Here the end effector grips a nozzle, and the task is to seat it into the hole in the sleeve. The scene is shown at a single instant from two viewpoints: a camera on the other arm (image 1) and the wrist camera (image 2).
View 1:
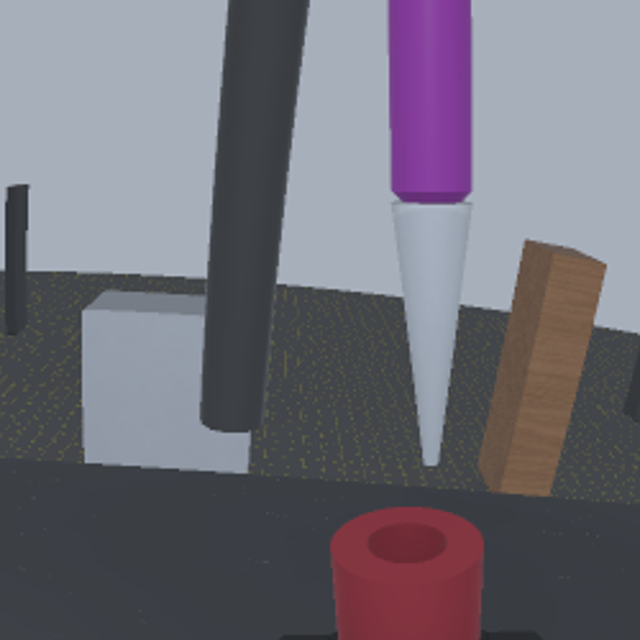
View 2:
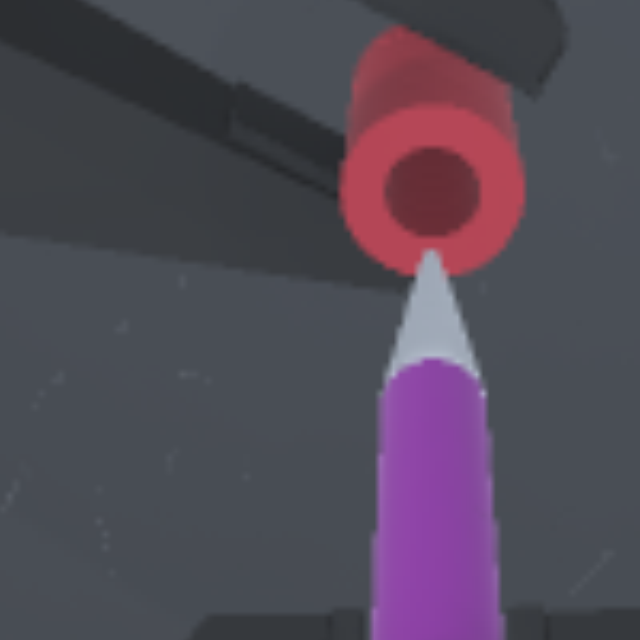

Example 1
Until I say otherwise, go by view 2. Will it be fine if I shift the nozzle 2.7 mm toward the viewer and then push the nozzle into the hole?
Yes. It's already straight, so go ahead.
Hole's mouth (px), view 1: (407, 542)
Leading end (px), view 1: (430, 462)
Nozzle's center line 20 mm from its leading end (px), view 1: (431, 250)
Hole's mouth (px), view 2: (432, 192)
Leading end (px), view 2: (430, 258)
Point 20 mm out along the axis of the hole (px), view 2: (434, 285)
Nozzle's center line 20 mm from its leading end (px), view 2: (433, 370)
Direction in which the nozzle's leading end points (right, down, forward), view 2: [0.05, -0.38, 0.92]
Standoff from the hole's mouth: 8.0 mm
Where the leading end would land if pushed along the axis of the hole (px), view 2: (430, 223)
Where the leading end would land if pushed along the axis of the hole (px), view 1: (431, 535)
